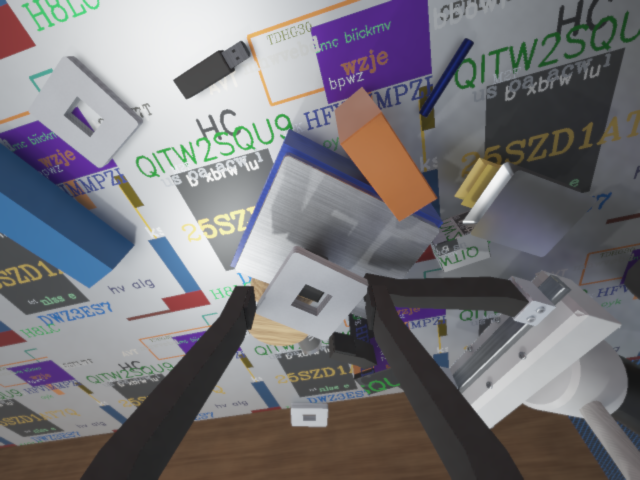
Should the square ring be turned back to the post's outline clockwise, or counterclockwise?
counterclockwise
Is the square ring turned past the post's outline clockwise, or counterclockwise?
clockwise
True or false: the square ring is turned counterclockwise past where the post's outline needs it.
False
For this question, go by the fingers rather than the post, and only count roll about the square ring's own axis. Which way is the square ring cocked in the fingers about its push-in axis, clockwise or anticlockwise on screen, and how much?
clockwise, 31°
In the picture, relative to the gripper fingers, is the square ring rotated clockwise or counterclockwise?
It's rotated clockwise.
